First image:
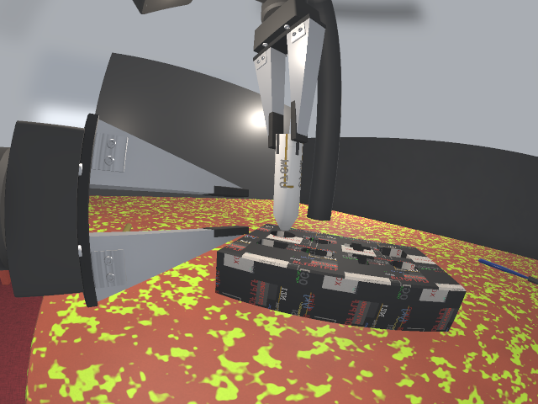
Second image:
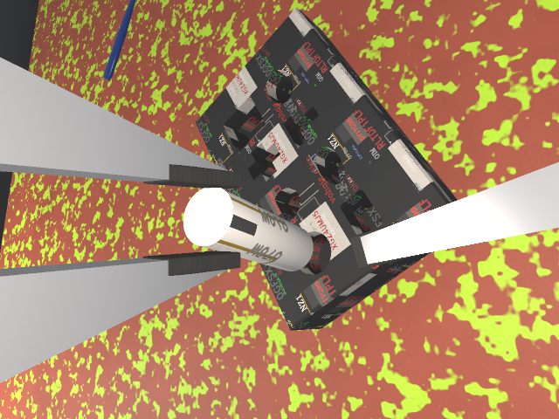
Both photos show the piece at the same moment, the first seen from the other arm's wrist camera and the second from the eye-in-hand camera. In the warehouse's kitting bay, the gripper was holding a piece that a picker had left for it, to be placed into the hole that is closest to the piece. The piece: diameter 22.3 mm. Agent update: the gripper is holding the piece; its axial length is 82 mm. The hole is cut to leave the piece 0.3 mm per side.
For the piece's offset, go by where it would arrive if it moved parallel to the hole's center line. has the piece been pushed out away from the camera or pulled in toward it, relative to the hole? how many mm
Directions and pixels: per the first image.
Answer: pushed out away from the camera, 1.9 mm
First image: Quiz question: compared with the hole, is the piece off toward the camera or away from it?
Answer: Away from it
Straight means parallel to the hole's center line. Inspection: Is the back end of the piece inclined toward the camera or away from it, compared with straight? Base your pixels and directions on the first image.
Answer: The back end is inclined 9° toward the camera.
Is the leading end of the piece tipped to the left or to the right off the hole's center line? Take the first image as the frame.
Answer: right
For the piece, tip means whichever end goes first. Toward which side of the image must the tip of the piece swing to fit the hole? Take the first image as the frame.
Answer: Left
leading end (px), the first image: (284, 228)
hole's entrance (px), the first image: (282, 234)
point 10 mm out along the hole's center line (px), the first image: (284, 223)
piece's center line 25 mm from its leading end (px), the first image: (286, 201)
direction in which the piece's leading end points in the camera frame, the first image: [-0.03, 0.96, 0.27]
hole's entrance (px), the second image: (312, 252)
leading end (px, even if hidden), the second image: (304, 253)
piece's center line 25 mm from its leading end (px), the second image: (281, 244)
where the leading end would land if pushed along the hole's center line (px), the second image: (309, 254)
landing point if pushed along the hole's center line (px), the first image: (284, 233)
